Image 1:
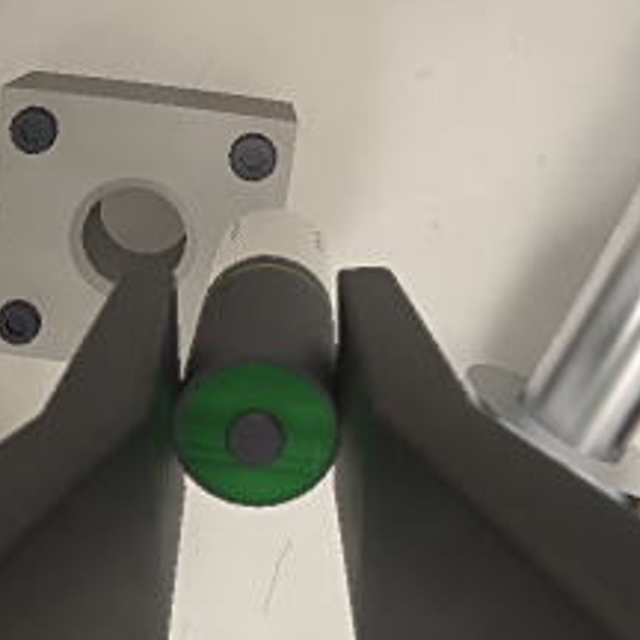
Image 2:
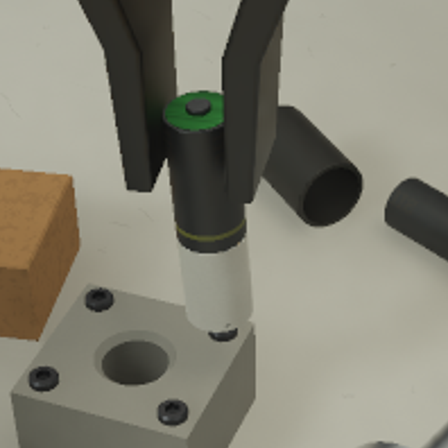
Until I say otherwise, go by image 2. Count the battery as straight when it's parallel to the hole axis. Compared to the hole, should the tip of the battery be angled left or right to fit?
Left.
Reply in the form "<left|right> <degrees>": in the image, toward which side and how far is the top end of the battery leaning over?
left 3
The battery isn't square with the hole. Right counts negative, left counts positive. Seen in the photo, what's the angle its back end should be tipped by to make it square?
-3°
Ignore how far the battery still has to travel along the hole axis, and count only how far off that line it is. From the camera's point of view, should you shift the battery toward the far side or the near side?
The far side
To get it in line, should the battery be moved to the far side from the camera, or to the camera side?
To the far side from the camera, 5 mm.
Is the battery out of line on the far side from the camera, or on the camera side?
On the camera side, 5 mm.
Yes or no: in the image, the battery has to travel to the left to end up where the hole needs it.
Yes
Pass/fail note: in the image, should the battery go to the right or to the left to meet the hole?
To the left
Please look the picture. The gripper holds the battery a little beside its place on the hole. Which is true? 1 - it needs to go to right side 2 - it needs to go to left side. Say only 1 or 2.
2
